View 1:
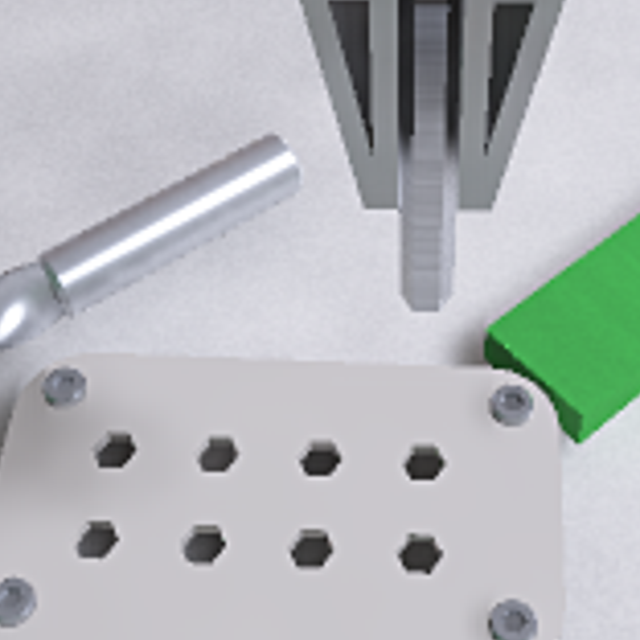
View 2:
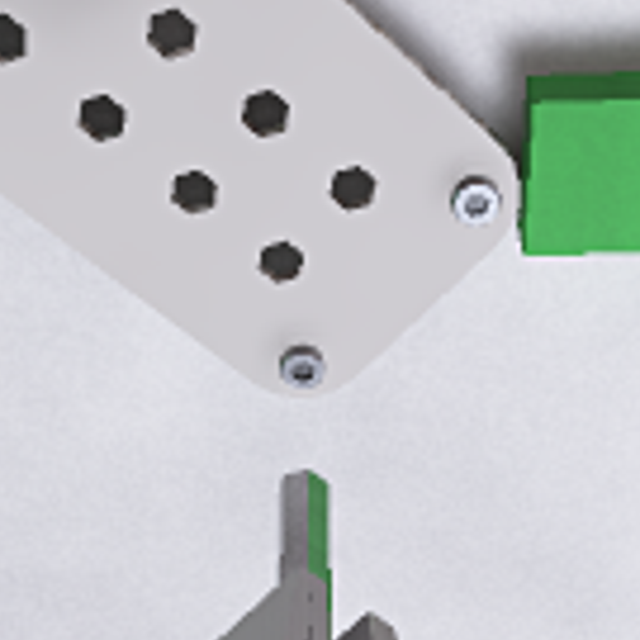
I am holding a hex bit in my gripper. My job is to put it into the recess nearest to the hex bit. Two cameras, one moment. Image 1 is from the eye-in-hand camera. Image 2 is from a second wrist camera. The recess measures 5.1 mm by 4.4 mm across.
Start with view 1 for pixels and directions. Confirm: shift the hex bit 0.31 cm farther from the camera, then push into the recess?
No. That move goes the wrong way. Shift the hex bit 0.31 cm closer to the camera. Then push it straight in.
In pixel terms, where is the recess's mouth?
(419, 553)
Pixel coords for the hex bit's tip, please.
(426, 294)
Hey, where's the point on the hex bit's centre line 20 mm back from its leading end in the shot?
(428, 137)
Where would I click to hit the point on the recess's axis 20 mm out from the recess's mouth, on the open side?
(420, 455)
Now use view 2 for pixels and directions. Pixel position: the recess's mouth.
(281, 262)
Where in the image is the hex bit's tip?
(303, 488)
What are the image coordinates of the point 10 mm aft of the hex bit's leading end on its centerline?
(303, 563)
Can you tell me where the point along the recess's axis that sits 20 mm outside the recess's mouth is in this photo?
(279, 369)
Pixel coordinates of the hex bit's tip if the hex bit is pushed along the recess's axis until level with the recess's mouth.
(302, 242)
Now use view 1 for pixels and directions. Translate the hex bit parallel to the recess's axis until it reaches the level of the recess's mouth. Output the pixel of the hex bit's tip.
(422, 526)
